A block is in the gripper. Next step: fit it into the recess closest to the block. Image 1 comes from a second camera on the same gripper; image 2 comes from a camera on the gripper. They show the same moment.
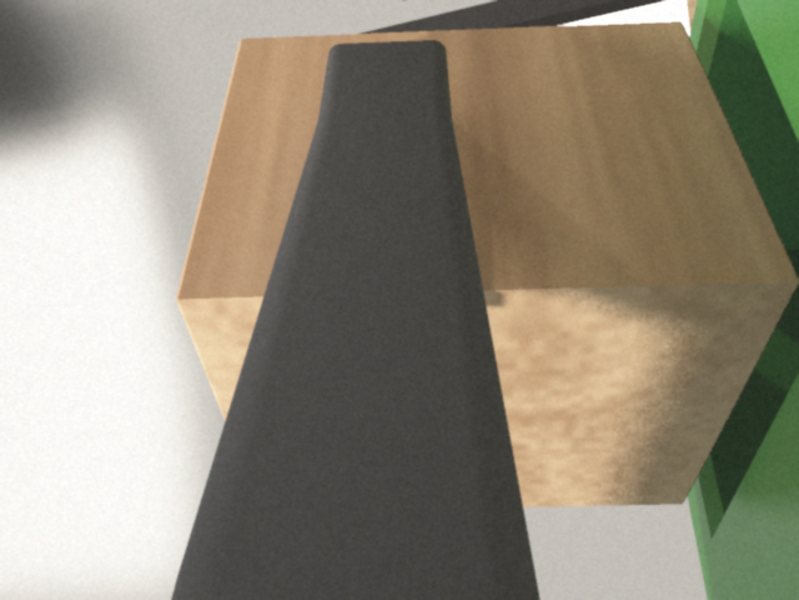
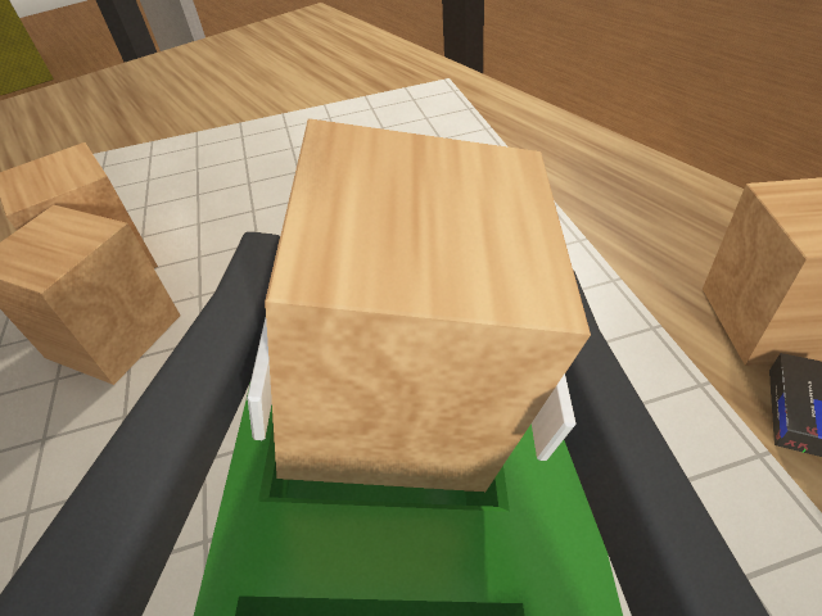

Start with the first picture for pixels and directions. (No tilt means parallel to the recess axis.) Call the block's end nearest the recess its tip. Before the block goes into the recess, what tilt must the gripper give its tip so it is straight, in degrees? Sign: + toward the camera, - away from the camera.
+4.2°
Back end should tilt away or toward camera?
away
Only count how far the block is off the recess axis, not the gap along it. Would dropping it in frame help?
No
